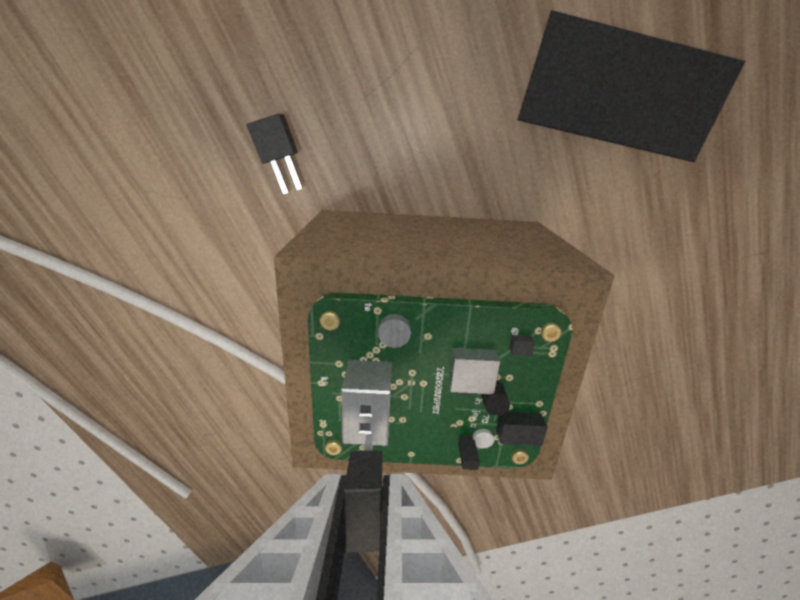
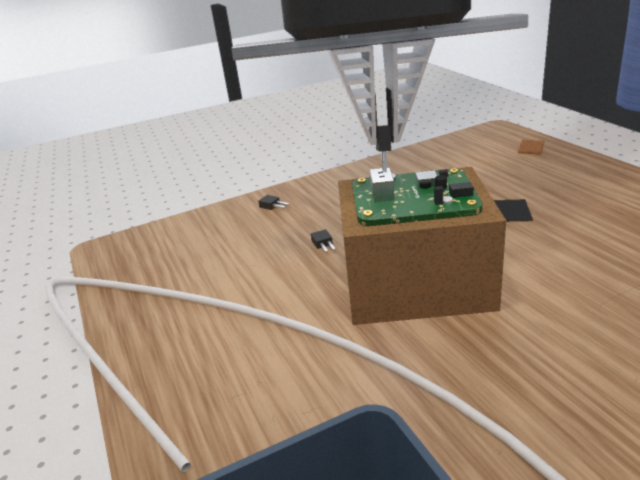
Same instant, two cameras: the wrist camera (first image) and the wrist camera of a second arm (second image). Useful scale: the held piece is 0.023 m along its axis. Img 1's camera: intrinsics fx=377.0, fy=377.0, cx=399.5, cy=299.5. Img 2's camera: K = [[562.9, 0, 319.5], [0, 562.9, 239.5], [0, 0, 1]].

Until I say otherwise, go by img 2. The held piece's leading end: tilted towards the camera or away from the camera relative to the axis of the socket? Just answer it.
Towards
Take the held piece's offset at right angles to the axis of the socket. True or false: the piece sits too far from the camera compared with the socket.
False
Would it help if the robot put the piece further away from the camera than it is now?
Yes
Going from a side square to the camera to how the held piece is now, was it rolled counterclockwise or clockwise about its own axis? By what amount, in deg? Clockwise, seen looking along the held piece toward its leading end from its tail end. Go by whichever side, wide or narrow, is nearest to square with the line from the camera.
Can't tell exactly from this view: somewhere between 20.0 degrees clockwise and 16.0 degrees counterclockwise. I'd look again from closer, or from another side.
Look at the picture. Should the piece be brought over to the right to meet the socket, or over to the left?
left
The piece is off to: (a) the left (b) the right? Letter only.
b
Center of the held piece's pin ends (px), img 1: (369, 448)
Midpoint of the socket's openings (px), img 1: (365, 419)
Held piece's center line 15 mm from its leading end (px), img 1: (365, 490)
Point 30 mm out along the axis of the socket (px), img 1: (346, 557)
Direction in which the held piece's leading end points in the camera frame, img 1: [-0.03, -0.13, 0.99]
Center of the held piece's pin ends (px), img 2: (384, 171)
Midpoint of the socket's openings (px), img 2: (381, 174)
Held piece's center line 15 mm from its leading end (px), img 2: (383, 142)
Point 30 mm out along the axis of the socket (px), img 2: (378, 118)
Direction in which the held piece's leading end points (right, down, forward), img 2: [0.08, 0.97, 0.22]
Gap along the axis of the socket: 0.0035 m
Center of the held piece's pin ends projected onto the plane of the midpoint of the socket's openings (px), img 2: (385, 178)
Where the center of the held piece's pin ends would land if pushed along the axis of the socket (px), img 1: (370, 436)
